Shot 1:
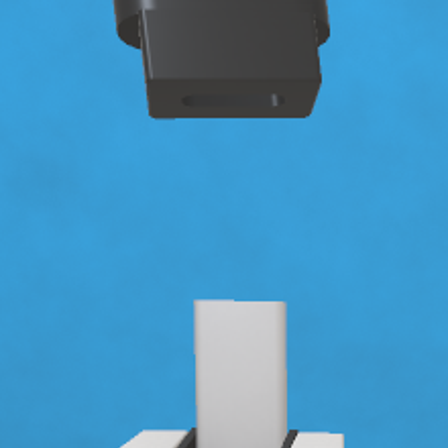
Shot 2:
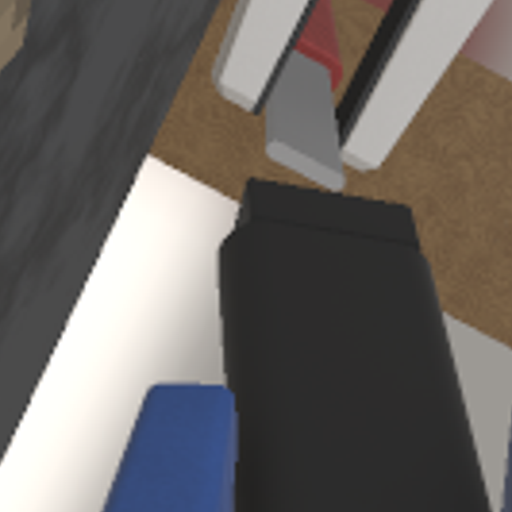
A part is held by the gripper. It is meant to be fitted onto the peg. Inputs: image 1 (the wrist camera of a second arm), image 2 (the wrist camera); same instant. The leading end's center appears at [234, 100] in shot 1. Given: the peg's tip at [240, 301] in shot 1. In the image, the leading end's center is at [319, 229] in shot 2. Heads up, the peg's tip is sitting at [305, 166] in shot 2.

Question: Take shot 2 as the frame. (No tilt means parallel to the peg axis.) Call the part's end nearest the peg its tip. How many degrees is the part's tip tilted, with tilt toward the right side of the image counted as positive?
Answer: -2°
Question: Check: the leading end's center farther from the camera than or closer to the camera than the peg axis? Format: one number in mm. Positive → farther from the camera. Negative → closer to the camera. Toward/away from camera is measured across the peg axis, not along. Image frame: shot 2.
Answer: -1.4
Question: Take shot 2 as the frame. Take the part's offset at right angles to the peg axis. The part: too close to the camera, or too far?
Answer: Too close
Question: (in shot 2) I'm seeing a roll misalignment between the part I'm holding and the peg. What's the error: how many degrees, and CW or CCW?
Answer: 16° CCW
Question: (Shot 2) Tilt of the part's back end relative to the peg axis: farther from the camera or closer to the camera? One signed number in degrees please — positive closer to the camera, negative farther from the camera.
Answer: -10
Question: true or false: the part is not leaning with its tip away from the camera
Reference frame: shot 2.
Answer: true
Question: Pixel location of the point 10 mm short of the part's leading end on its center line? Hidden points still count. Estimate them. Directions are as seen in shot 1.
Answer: [225, 23]
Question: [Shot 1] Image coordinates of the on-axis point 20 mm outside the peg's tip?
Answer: [238, 146]
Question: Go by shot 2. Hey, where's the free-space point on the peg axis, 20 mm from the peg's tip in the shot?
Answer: [310, 223]
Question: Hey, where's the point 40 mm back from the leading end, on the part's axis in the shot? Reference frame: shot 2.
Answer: [353, 439]
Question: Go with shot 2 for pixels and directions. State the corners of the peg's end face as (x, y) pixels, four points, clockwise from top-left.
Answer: [272, 138], [347, 178], [338, 193], [263, 154]
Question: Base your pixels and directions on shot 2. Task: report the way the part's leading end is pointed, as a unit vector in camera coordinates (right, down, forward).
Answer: [-0.11, -0.68, 0.72]
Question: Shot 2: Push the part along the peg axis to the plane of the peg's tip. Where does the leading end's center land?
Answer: [312, 156]
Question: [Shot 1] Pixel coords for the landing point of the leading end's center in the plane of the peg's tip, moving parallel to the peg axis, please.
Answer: [236, 300]
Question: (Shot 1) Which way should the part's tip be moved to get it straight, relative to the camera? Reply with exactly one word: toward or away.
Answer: away
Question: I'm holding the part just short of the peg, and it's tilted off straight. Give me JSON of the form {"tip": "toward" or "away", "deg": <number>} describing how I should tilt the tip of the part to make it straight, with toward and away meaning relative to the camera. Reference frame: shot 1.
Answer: {"tip": "away", "deg": 9}
